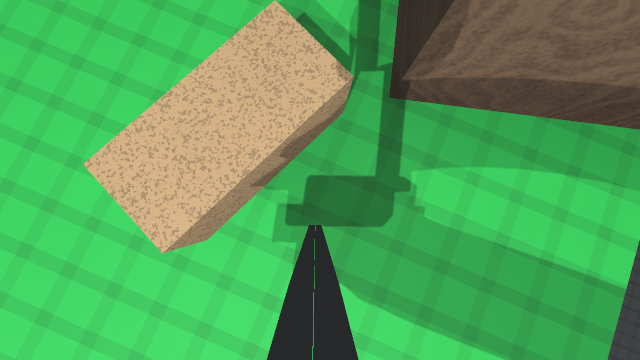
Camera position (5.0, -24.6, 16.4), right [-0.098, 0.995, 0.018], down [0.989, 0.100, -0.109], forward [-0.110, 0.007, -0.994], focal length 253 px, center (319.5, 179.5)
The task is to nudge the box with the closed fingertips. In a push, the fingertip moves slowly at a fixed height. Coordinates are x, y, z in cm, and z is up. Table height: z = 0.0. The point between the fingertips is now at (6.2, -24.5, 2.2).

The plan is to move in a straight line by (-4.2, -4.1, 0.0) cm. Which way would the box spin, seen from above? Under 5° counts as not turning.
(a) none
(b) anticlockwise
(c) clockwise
a

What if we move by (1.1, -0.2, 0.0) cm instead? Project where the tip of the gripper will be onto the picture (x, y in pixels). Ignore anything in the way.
(309, 250)

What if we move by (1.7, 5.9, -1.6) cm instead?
(408, 264)
